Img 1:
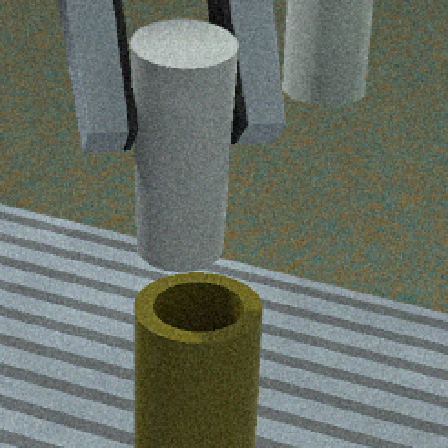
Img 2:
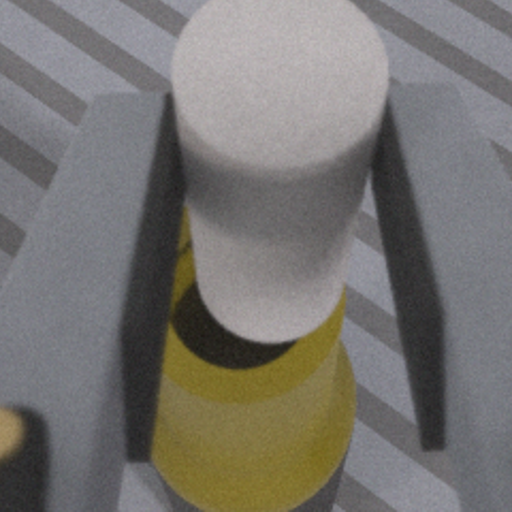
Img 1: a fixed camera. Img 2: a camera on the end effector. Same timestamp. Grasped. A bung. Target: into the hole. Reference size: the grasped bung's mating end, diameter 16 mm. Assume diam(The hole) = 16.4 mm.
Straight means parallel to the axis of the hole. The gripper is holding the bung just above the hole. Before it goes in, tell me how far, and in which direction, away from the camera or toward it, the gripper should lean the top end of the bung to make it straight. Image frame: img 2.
5.4 degrees, toward the camera
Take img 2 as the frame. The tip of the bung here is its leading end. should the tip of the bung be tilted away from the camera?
yes
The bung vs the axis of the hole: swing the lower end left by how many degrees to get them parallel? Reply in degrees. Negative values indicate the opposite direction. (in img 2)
-1.3
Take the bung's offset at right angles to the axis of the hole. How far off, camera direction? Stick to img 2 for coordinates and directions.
1.2 mm too close to the camera.
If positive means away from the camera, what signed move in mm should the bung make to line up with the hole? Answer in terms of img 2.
+1.2 mm
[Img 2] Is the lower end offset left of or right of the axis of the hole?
right
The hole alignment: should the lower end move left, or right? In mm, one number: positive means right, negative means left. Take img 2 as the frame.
-3.4
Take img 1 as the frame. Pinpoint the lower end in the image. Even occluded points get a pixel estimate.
(180, 246)
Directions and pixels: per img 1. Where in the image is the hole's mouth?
(198, 306)
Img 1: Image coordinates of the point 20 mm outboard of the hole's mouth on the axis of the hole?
(201, 208)
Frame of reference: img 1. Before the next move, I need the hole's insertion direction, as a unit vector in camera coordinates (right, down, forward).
[-0.06, 0.87, 0.49]
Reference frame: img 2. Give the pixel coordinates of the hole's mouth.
(240, 292)
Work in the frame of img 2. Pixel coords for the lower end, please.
(271, 267)
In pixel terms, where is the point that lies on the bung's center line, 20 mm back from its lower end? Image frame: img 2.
(275, 179)
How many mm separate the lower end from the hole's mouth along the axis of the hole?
12.2 mm
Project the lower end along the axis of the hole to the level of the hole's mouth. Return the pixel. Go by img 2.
(271, 301)
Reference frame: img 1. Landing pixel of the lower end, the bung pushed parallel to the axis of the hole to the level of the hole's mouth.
(178, 305)
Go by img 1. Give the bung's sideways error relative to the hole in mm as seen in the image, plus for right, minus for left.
-3.6 mm
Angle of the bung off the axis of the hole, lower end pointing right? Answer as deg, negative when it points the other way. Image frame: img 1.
-0.1
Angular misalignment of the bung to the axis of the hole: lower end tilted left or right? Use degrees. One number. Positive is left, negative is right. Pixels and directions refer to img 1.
0.1
